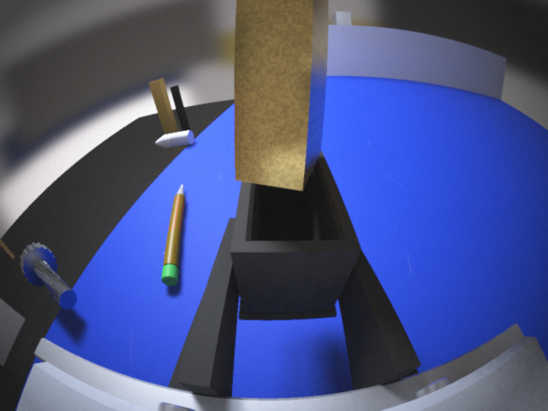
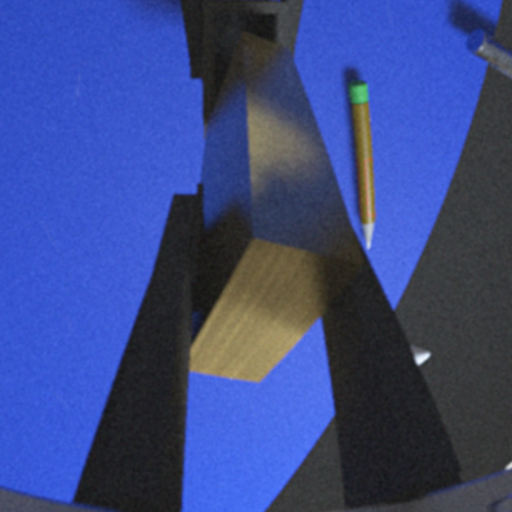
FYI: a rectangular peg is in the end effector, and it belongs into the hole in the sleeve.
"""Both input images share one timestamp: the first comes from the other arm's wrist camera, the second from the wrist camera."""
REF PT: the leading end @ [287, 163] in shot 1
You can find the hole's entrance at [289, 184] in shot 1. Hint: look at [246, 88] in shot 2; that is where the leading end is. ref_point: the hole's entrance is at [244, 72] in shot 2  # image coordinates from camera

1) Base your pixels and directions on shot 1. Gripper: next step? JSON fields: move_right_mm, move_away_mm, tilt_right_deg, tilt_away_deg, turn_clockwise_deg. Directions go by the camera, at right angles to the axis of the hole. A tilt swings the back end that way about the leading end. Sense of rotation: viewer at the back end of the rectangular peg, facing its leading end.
{"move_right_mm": 1.0, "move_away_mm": -4.5, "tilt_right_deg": -1, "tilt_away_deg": -12, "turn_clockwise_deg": -19}
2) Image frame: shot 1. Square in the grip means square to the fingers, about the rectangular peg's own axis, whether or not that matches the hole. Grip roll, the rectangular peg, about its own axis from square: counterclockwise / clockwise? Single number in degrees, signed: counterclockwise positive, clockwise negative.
-19
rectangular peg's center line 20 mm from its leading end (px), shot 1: [291, 90]
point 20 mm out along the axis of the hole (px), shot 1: [293, 112]
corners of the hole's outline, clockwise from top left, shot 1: [257, 153], [312, 153], [340, 236], [250, 238]
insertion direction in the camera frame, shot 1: [0.01, 0.79, 0.62]
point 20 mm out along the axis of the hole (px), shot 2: [248, 84]
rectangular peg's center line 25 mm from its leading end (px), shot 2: [248, 126]
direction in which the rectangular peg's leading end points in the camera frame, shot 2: [0.03, -0.55, 0.83]
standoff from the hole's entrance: 4.2 mm
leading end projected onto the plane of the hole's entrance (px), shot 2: [245, 86]
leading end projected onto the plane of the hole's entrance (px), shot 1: [286, 175]
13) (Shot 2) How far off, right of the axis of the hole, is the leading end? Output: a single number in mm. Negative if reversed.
+0.5
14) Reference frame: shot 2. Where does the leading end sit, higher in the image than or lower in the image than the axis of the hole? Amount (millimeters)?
4.6 mm lower
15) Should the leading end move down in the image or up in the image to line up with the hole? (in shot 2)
up
